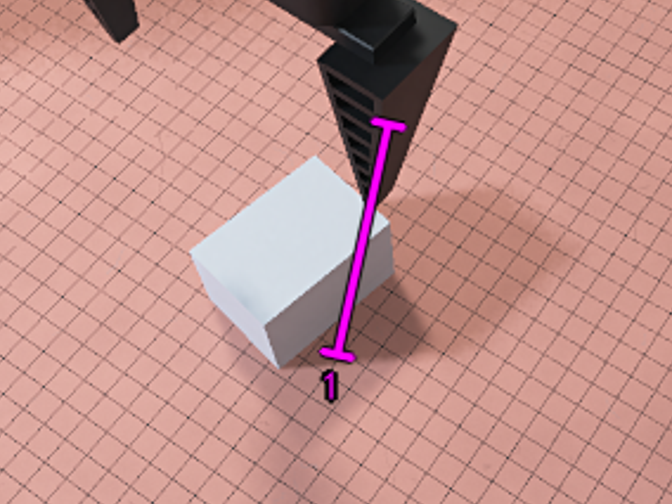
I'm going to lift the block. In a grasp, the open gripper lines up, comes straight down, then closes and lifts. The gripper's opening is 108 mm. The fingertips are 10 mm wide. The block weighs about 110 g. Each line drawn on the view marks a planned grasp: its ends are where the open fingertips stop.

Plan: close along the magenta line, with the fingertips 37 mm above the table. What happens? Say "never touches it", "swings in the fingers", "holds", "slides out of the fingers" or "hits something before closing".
slides out of the fingers
